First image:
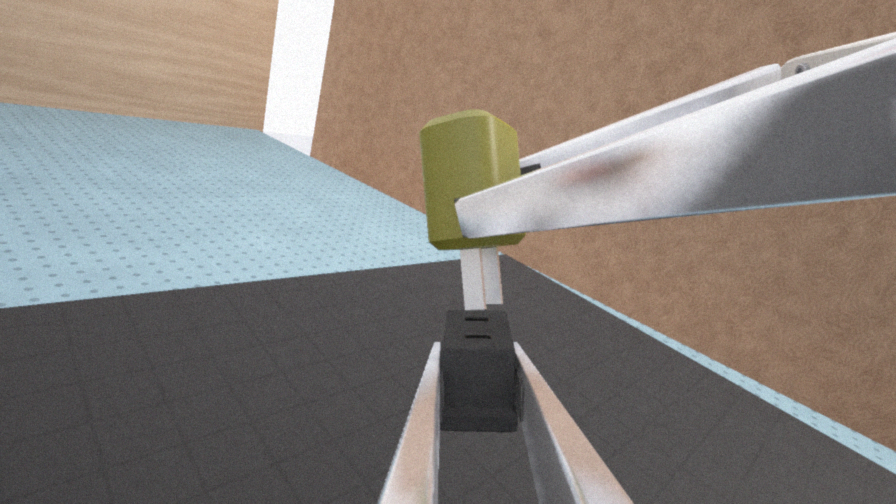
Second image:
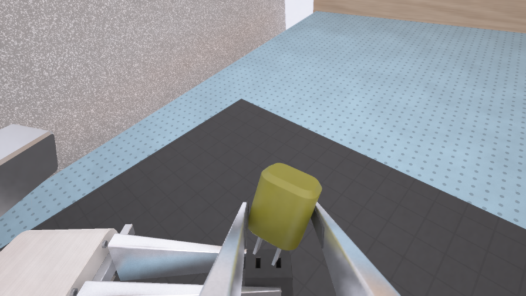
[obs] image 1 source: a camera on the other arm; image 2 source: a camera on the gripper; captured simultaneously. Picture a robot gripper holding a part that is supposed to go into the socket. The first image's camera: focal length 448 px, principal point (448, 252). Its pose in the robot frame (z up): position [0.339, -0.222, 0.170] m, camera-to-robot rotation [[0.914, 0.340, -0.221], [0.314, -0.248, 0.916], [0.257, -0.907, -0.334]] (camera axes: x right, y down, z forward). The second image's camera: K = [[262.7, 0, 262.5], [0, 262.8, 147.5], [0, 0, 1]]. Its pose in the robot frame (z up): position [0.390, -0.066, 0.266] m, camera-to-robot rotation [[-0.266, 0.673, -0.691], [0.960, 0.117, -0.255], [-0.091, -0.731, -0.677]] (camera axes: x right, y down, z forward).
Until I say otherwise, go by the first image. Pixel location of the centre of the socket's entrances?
(477, 327)
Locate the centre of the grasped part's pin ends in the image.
(484, 307)
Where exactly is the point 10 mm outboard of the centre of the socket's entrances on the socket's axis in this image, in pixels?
(478, 297)
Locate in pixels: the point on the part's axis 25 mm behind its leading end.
(477, 226)
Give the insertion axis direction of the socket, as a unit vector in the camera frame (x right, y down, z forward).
[0.00, 0.97, 0.26]
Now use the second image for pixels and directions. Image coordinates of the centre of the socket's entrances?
(268, 262)
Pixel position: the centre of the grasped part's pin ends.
(265, 256)
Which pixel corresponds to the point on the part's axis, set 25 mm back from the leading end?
(276, 223)
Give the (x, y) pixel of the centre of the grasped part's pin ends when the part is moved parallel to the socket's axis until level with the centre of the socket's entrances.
(265, 265)
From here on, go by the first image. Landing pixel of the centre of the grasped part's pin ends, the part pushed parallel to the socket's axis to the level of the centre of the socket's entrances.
(484, 329)
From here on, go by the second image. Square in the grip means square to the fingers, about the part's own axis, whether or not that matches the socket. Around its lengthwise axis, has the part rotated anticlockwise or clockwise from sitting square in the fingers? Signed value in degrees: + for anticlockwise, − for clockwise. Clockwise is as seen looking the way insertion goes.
-26.2
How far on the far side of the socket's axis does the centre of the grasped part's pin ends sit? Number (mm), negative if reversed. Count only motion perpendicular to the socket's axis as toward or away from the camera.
-2
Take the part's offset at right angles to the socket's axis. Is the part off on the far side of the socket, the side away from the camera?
No
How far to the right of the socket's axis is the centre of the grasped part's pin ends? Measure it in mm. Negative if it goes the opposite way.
-2
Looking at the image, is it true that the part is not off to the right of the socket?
Yes
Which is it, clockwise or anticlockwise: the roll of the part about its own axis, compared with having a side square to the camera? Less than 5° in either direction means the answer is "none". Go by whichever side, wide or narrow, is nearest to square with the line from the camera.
clockwise
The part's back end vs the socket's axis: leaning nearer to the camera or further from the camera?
further
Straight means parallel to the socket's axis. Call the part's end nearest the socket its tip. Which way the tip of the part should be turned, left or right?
It should be turned to the right.
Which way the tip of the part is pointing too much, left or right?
It points too much to the left.
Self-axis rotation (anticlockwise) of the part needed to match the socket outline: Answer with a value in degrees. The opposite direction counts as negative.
26.5
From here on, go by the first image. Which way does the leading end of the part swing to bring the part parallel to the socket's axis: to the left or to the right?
left
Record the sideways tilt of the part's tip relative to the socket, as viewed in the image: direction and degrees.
Right, 6.2°
